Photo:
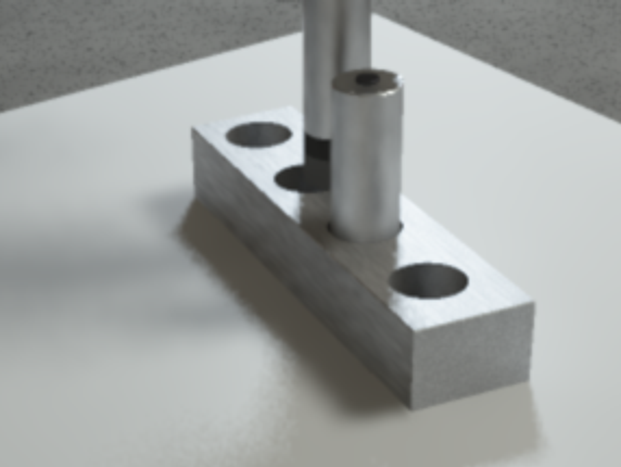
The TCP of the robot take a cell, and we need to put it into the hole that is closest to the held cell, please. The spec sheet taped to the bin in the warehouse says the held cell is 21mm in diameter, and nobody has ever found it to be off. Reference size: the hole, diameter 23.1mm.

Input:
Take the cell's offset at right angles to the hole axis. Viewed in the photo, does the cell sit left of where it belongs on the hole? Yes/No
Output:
No

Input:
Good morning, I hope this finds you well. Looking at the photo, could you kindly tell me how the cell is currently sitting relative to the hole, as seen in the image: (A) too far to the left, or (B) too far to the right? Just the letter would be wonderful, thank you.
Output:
B

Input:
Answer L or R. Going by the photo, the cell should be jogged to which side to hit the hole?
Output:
L
